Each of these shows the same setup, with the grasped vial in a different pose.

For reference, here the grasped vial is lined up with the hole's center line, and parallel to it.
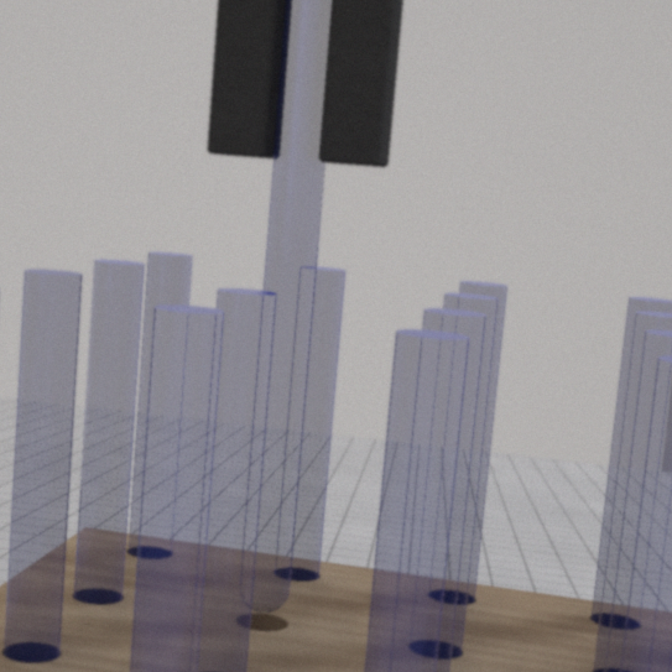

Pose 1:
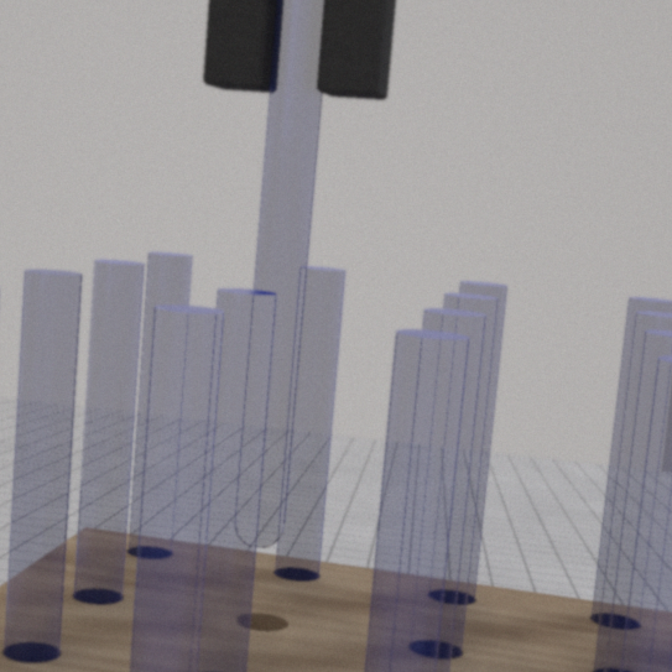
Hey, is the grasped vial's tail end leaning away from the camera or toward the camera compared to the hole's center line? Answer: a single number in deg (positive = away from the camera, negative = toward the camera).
-2.1

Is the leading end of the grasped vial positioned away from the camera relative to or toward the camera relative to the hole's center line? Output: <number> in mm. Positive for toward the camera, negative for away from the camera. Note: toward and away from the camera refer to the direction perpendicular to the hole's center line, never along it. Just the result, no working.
-1.2

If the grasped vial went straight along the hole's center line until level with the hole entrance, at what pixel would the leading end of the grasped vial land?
[251, 618]

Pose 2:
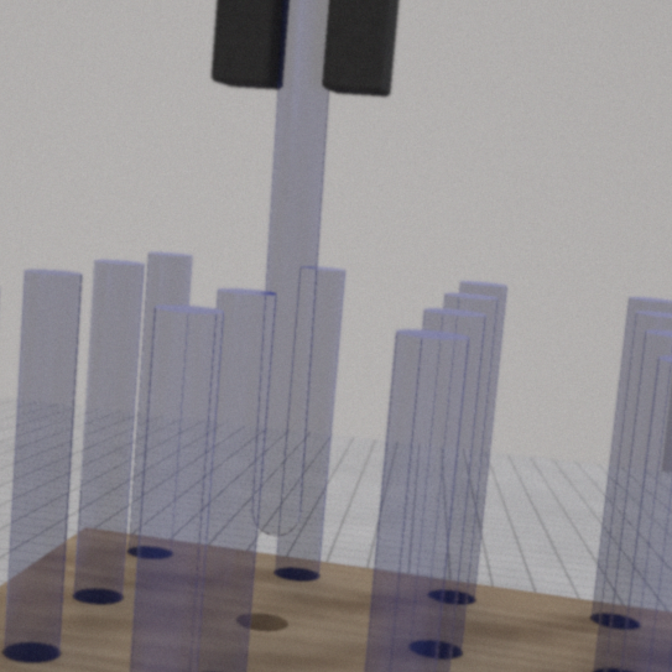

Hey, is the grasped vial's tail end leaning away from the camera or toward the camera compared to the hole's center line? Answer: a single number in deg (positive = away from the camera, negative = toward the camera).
-1.9

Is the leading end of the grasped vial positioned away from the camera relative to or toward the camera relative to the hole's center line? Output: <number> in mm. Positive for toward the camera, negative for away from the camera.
-6.1

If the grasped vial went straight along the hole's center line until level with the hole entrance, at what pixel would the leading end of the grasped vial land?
[268, 610]

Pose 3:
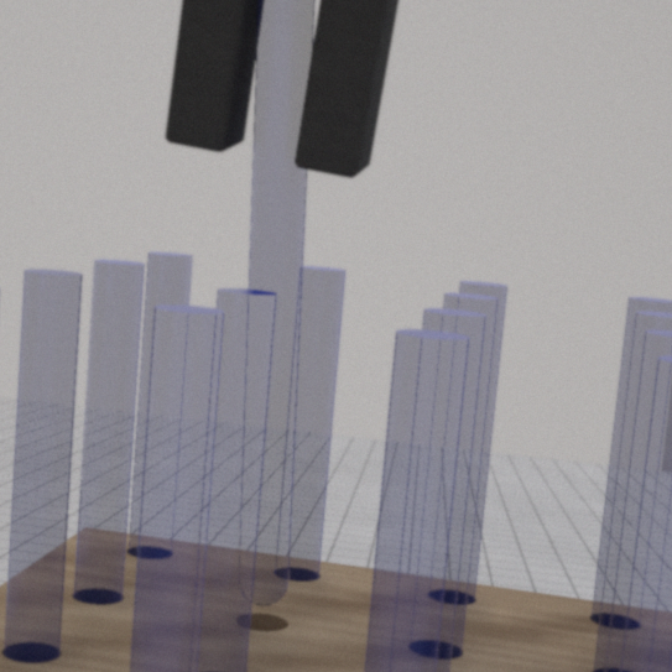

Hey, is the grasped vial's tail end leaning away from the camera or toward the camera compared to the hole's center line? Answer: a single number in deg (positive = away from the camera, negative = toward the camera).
-8.6

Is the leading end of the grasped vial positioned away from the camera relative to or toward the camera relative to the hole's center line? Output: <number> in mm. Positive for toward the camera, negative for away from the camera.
-0.2

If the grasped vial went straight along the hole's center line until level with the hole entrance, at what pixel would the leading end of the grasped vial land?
[261, 621]

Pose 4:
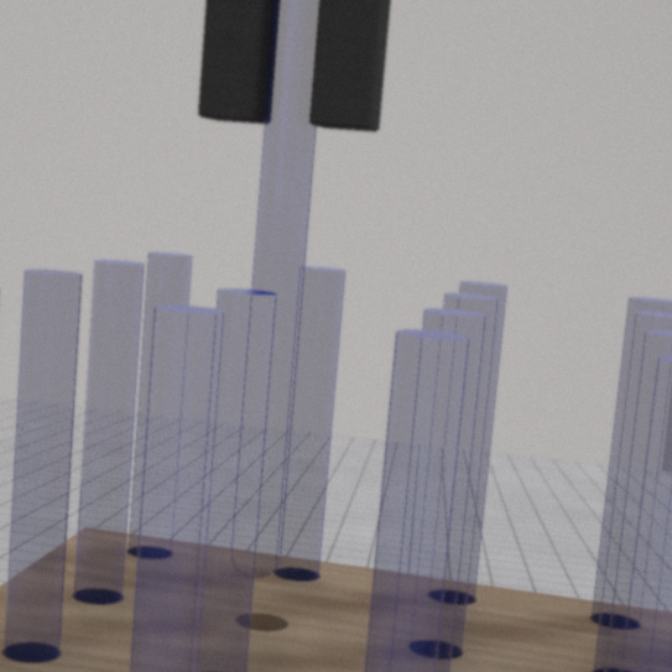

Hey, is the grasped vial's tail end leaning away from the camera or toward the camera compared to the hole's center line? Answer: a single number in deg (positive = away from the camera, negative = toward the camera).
0.0

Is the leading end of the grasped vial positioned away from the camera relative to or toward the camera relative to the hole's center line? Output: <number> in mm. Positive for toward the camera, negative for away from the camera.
-0.7

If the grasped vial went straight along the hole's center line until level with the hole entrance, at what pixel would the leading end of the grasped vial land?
[250, 619]

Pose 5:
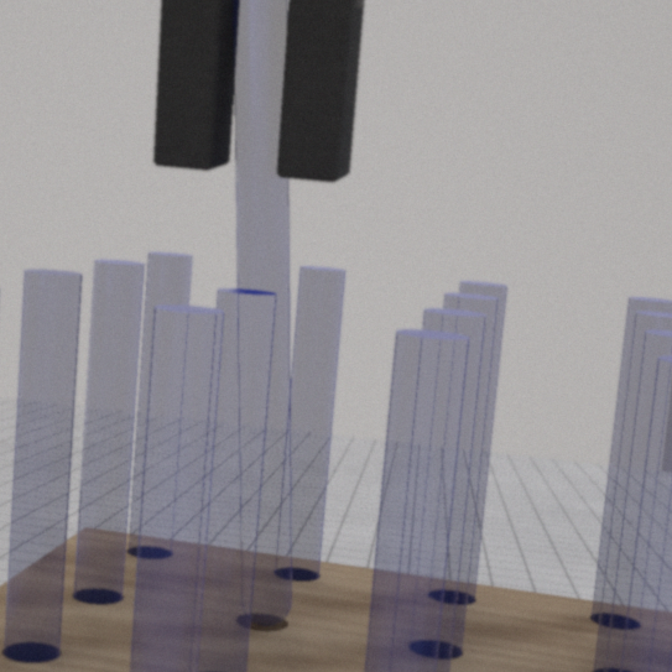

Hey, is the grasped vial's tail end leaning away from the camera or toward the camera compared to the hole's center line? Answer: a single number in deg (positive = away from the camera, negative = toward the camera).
-2.5

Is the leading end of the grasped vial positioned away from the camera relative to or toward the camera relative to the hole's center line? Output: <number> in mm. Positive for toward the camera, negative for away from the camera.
1.3

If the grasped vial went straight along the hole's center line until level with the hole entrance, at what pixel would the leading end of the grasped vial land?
[266, 625]

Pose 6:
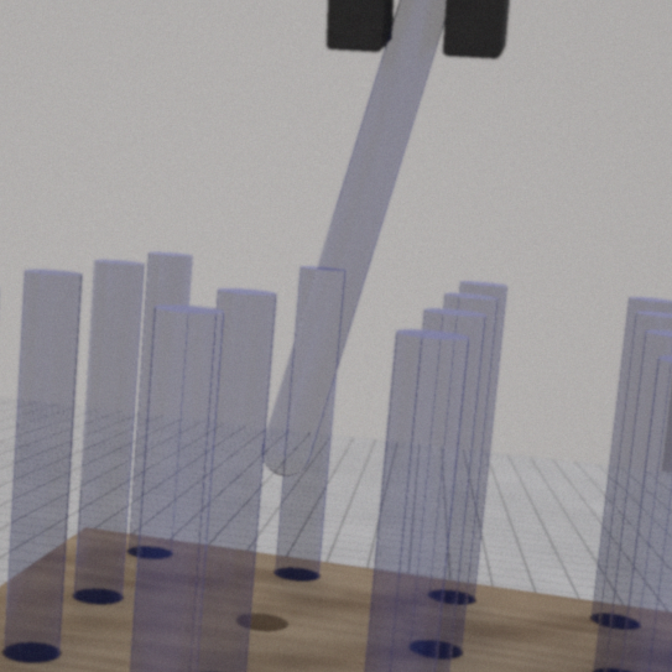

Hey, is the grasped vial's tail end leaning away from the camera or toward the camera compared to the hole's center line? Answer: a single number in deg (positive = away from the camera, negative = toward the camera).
8.0

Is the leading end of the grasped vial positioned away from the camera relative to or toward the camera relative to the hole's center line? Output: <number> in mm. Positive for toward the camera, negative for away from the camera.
-4.7

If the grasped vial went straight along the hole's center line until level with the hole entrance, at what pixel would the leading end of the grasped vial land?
[267, 613]

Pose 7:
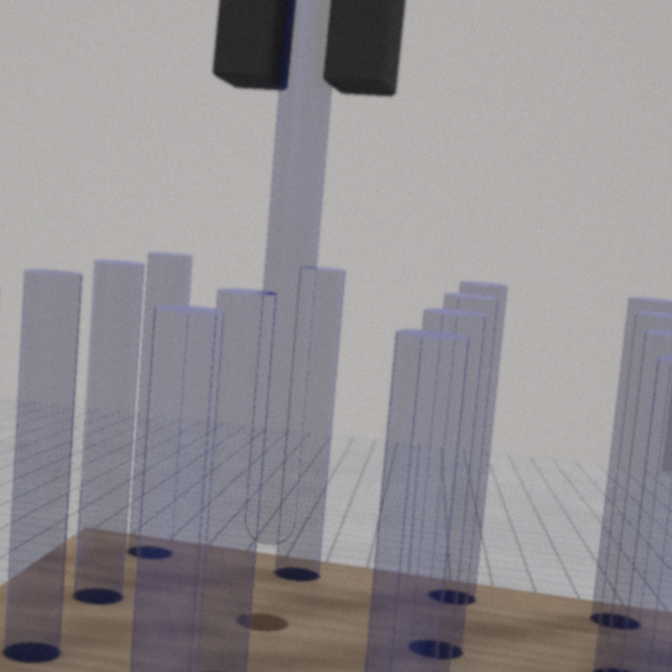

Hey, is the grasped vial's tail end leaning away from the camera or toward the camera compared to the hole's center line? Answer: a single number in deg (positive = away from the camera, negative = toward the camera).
0.0

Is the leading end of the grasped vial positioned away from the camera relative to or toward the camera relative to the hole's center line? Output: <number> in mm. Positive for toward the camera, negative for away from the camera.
0.1

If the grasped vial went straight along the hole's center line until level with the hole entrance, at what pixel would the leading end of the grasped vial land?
[261, 622]
